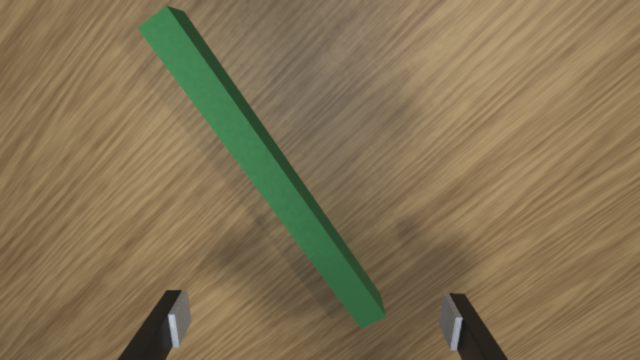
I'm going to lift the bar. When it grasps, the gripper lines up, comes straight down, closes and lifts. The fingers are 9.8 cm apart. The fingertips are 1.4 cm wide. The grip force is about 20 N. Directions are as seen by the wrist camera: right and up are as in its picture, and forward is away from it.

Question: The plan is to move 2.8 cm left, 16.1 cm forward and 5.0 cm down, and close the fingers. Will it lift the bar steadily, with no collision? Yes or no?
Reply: No
